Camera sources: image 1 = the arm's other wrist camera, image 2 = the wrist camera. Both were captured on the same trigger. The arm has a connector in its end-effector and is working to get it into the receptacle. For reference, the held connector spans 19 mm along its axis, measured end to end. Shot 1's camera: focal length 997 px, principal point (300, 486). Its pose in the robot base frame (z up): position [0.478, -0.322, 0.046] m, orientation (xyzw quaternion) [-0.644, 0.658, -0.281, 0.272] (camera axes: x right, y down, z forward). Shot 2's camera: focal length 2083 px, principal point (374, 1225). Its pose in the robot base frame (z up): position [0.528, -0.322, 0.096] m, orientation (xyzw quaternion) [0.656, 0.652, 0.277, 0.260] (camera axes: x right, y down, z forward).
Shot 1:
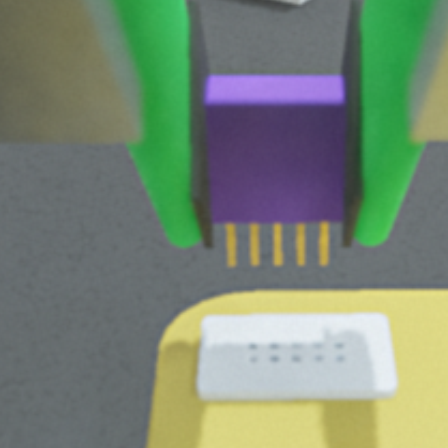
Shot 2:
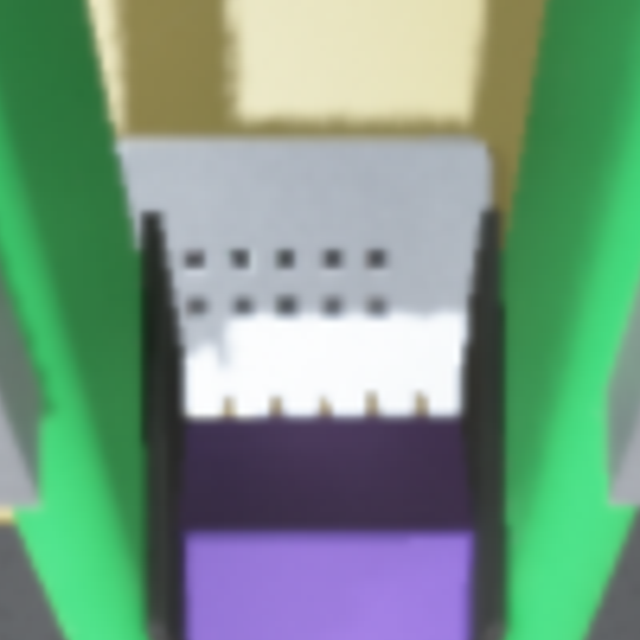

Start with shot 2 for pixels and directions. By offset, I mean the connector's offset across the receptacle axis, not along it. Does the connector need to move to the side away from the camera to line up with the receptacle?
No

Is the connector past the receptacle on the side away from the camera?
Yes

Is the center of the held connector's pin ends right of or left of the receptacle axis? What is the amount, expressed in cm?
Right, 0.20 cm

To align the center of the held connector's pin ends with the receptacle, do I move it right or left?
Left
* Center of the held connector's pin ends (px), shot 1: (277, 257)
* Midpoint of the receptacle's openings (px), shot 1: (296, 351)
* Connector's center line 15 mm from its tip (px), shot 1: (276, 126)
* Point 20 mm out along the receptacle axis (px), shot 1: (296, 192)
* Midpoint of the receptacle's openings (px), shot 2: (287, 284)
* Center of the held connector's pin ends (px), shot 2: (324, 422)
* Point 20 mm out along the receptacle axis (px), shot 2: (284, 439)
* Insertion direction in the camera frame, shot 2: [-0.02, -0.70, 0.71]
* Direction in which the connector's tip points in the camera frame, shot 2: [-0.02, -0.70, 0.71]
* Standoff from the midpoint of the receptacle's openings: 1.05 cm
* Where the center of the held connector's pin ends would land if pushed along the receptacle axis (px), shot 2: (323, 344)
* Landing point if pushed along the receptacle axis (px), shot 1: (278, 334)
